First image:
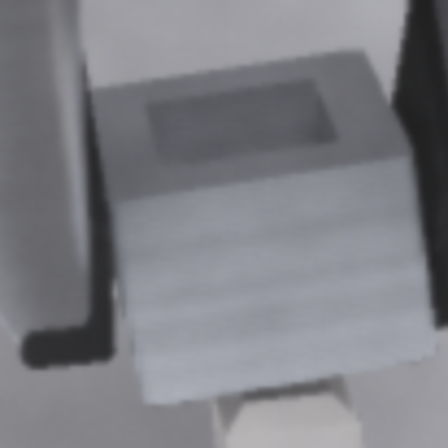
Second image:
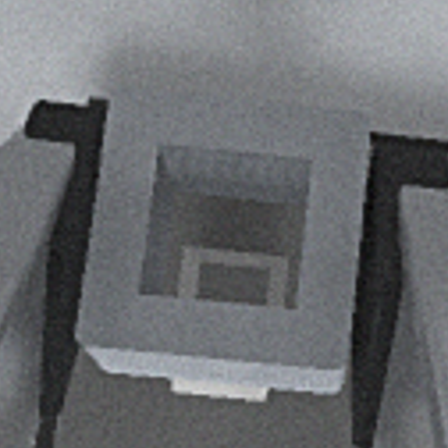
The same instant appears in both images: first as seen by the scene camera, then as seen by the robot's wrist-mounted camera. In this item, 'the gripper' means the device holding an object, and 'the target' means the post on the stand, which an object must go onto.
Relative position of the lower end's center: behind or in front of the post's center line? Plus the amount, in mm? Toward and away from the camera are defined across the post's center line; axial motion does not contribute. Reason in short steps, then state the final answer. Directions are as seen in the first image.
The first image: lower end at [272, 322], post at [282, 380]
The second image: lower end at [234, 265], post at [231, 299]
Let g be the gap along the axis, d the offset away from the first image's camera, and s the offset to the right in the first image
s ≈ -0.4 mm
In the first image it looks 4.9 mm out along the axis: 0.92 g + 0.4 d = 4.9
In the second image it looks 3.6 mm out along the axis: 0.22 g + 0.97 d - 0.08 s = 3.6
Solving: g = 4.1 mm, d = 2.7 mm
Answer: Behind, 2.7 mm

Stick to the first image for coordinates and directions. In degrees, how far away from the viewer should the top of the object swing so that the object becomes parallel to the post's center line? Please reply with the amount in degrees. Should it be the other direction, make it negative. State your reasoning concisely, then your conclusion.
If it were straight, the object would be seen about 68° from end-on
It's seen about 65° from end-on
Its top leans 68 - 65 = 3° toward the viewer, so its lower end points away from the viewer
Answer: +3

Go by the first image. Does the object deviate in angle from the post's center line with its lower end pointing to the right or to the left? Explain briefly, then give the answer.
Lower end at [272, 322]
10 mm back along its center line: [254, 211]
If it were straight, that would be at [262, 208]
The difference has a component of 8.2 px to the left
At about 12.04 px/mm, that's 8.2 / 12.04 = 0.7 mm
Its top leans asin(0.7 / 10) = 4° that way, so its lower end points to the right
Answer: Right
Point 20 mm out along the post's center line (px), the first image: [261, 150]
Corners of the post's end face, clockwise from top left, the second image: [200, 261], [270, 269], [262, 337], [191, 329]
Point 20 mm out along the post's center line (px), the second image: [238, 253]
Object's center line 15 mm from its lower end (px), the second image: [228, 232]
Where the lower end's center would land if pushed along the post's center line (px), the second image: [233, 274]
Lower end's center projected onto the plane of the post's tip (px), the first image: [276, 368]
